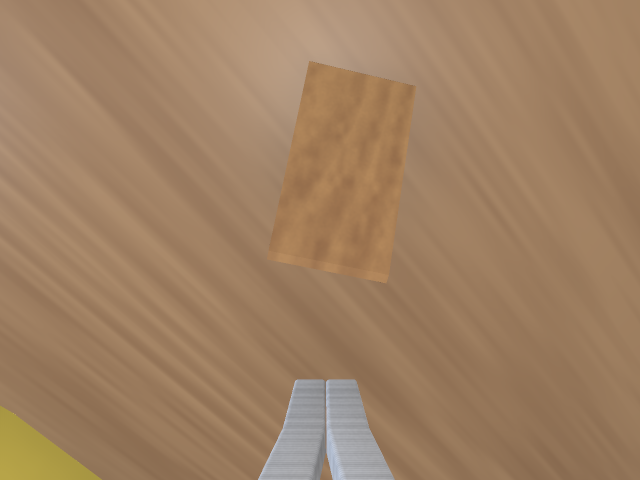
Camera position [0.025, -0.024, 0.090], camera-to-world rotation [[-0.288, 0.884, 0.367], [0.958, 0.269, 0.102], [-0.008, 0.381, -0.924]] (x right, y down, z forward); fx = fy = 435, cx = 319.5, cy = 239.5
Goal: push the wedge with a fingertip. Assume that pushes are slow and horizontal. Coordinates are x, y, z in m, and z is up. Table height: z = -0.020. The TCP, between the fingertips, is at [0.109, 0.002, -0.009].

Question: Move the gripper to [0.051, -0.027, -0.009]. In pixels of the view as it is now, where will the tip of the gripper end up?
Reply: [279, 175]

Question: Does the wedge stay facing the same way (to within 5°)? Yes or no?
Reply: No

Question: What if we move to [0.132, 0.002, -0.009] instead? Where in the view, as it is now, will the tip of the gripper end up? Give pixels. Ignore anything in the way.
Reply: [303, 451]

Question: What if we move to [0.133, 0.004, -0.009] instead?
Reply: [309, 453]
